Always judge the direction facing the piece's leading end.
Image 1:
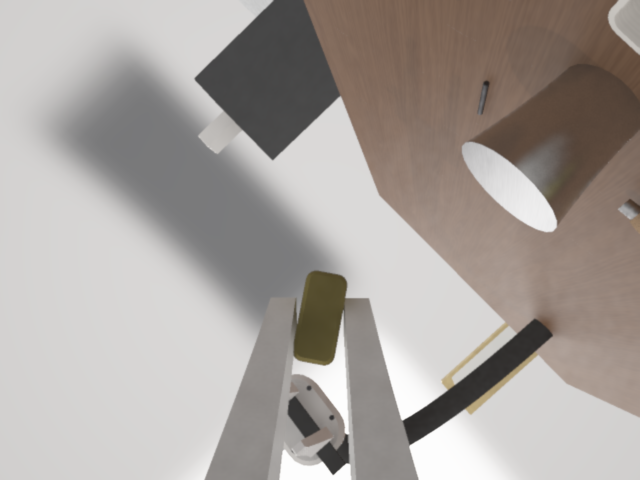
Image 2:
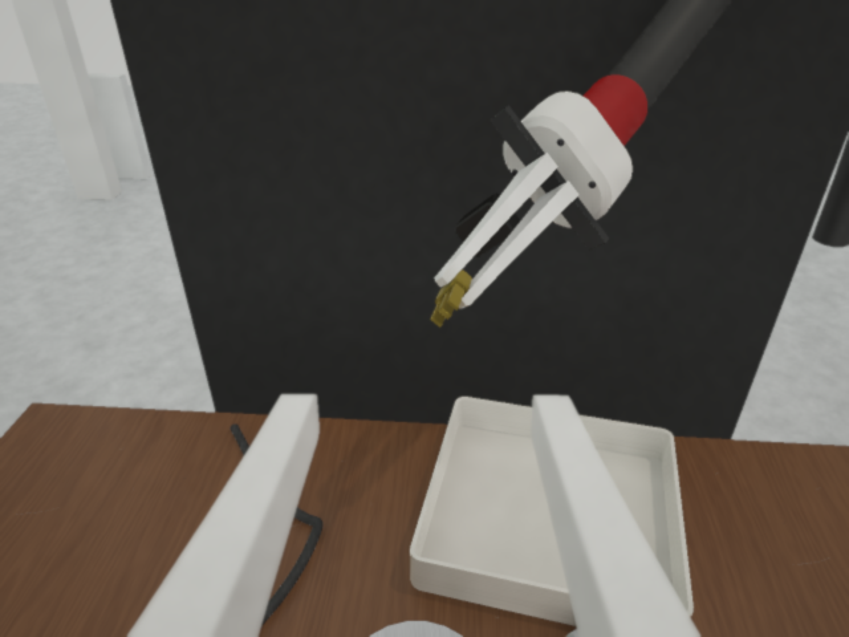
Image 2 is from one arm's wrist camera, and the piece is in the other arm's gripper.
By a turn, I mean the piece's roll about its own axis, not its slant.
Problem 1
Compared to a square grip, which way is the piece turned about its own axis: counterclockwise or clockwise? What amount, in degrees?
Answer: Counterclockwise, 10 degrees

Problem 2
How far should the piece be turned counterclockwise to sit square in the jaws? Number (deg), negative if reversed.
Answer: -10
